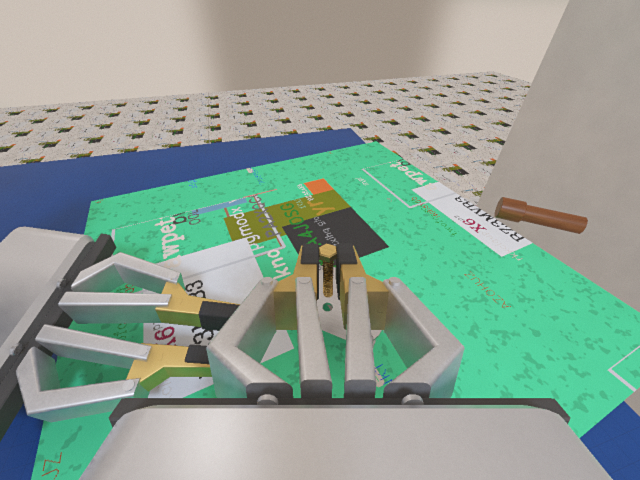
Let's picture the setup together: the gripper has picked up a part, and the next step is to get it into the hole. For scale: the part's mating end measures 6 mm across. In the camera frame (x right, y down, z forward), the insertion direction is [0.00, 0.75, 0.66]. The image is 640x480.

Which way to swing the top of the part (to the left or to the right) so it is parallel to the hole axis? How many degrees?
right, 2 deg
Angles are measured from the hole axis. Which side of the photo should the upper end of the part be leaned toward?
The right.
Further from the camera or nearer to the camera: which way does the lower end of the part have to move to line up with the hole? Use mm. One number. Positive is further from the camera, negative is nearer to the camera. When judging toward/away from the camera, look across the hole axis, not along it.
1
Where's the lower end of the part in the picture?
(328, 293)
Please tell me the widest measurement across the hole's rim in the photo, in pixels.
11 px
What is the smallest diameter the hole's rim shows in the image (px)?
9 px
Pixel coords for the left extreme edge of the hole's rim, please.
(322, 306)
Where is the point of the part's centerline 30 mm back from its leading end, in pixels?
(327, 258)
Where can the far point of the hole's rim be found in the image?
(327, 302)
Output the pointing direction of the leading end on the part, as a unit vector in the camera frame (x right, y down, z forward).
[0.03, 0.76, 0.65]
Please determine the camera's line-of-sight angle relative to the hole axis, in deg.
35 deg
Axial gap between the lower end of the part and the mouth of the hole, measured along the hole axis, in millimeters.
14 mm
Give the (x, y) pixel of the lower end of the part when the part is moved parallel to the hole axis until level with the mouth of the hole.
(327, 307)
